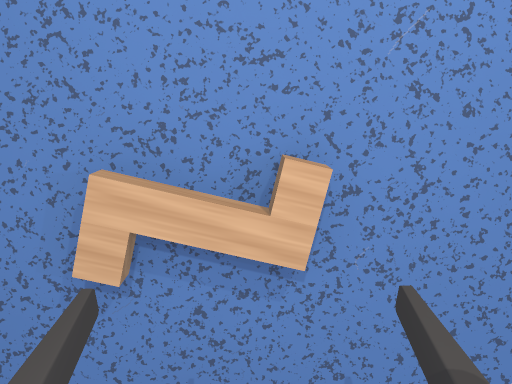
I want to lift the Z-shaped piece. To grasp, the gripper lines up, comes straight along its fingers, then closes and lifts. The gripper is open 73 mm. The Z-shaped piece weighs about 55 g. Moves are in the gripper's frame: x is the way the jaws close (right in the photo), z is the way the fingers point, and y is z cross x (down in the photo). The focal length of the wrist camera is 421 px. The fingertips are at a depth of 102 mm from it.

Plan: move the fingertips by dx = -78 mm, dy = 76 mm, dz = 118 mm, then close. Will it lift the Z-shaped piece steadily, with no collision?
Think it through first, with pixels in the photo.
Open fingertips: (46, 267) and (175, 266)
Their height above the table: 5 mm
Way in: clear.
The fingers overlap it by 15 mm from their tips.
Width at the pads: 26 mm
Once gripped, the pads press on it about 5° from head-on.
Weight: about 55 g
Center of mass: (201, 219)
The pads can hold that.
Answer: Yes.

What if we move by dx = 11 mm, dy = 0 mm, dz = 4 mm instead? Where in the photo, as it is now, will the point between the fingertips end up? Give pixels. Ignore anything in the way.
(292, 286)

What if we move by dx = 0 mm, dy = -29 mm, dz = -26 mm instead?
(247, 261)

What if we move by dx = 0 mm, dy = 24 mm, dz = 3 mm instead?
(248, 358)

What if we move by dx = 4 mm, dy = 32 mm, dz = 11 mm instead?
(262, 356)
